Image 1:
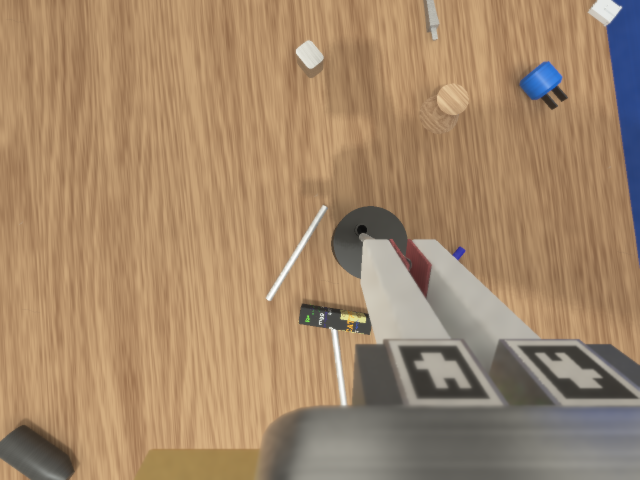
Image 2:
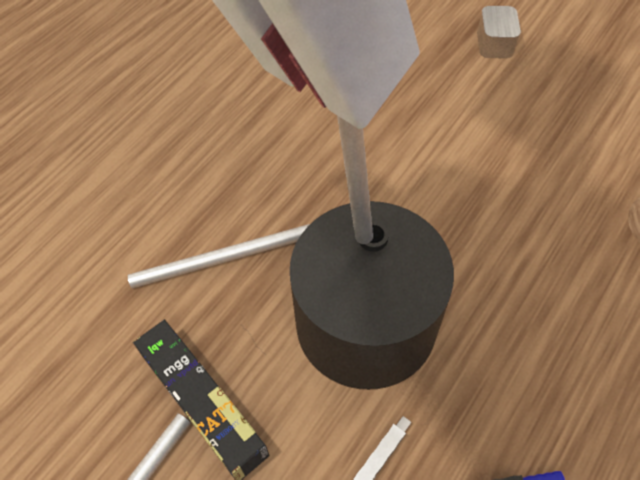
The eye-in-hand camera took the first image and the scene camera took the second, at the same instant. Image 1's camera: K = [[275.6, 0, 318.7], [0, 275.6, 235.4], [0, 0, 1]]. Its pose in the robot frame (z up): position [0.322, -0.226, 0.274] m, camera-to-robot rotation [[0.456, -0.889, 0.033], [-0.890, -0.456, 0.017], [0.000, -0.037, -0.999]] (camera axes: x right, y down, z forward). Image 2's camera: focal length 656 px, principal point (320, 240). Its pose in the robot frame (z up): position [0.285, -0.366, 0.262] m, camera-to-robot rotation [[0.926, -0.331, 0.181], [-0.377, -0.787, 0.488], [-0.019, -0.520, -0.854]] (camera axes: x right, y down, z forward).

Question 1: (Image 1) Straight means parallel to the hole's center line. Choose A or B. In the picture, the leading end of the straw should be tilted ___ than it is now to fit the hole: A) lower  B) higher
A
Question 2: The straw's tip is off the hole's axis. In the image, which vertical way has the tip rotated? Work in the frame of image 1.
Up
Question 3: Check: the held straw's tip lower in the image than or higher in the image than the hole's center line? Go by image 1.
Lower
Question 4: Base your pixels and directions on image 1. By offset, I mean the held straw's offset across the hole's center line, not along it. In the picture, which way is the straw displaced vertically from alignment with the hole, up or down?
Down
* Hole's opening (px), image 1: (362, 229)
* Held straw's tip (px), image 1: (363, 237)
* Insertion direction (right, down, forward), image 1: [0.00, 0.04, 1.00]
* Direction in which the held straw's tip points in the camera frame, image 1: [0.00, -0.10, 0.99]
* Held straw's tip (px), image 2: (364, 236)
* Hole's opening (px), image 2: (373, 233)
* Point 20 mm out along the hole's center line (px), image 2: (376, 203)
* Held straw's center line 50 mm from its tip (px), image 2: (355, 163)
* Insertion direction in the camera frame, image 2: [0.02, 0.52, 0.85]
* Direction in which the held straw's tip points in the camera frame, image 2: [0.11, 0.43, 0.90]
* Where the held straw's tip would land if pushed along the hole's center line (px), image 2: (363, 244)
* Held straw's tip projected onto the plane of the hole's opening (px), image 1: (362, 237)
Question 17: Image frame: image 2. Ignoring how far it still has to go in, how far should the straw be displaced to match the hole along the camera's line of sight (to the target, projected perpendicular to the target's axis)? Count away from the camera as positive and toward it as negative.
+4.9 mm
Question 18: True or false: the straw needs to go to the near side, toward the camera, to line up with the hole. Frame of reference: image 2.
False
